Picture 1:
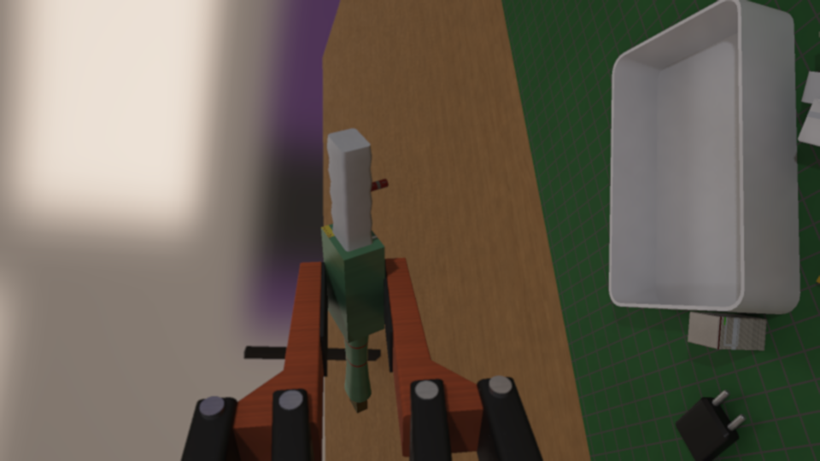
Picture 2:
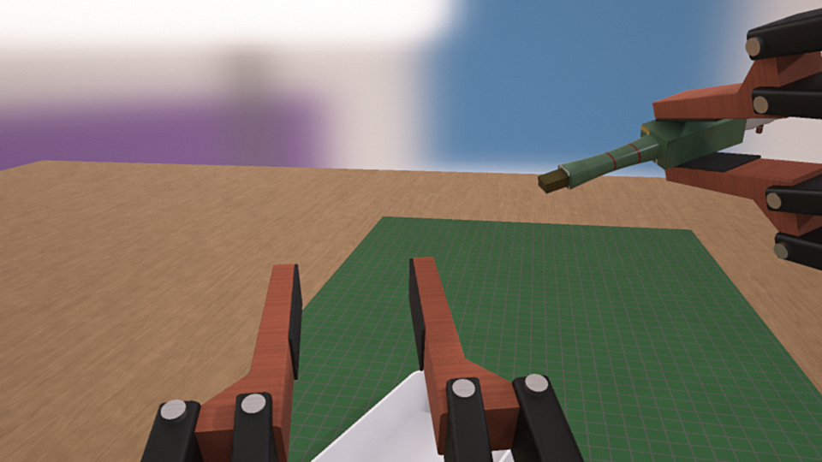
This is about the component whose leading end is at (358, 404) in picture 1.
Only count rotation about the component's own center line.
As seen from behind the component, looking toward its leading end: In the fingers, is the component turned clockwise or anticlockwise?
anticlockwise
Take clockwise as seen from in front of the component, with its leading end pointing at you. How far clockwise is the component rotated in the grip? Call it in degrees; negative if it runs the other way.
23.1
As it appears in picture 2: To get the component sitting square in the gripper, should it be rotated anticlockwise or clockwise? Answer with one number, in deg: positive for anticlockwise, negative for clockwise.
23.1
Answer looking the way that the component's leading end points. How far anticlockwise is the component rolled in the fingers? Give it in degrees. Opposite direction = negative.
23.1
